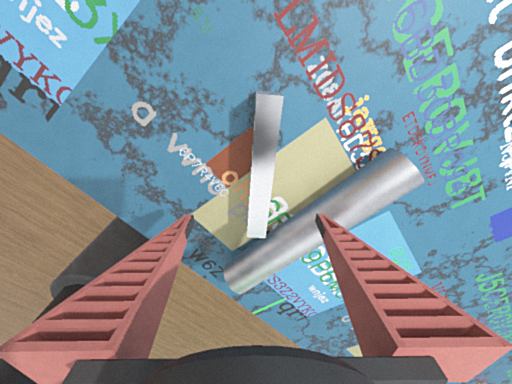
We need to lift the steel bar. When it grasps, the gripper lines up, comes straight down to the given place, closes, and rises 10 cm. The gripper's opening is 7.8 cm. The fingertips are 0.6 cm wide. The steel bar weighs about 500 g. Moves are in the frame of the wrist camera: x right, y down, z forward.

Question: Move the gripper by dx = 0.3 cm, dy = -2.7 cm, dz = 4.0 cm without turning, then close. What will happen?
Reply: It's held firmly, and lifts cleanly.
